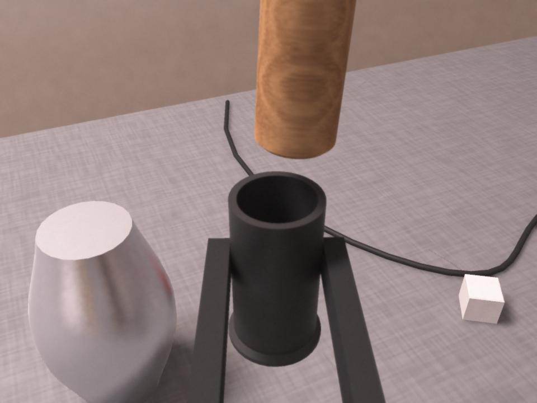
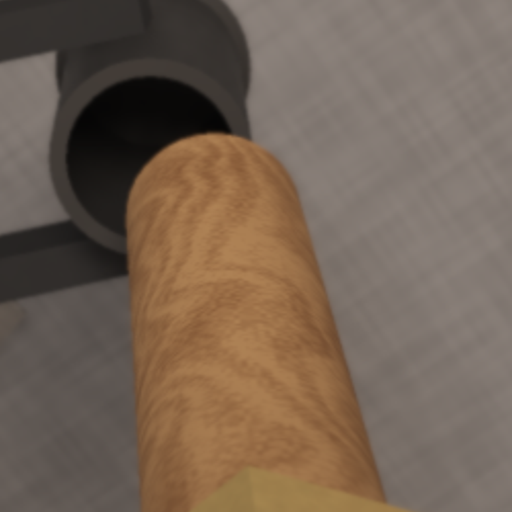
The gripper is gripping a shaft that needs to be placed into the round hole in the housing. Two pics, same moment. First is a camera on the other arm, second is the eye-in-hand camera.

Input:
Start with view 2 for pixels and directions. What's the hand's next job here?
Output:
Tilt the shaft's back end 3° toward the camera, pivoting on its leading end. Shift the shaft 6.7 mm left and 3.0 mm toward the camera. Then push it straight in.
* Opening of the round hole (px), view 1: (277, 198)
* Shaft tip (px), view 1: (294, 141)
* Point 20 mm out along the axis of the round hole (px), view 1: (278, 122)
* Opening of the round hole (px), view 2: (151, 159)
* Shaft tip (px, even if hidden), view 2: (213, 214)
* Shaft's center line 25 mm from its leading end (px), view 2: (228, 301)
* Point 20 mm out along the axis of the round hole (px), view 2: (150, 211)
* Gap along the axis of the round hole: 11.8 mm
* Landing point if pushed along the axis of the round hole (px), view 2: (211, 184)
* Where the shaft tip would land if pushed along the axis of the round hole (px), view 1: (292, 183)
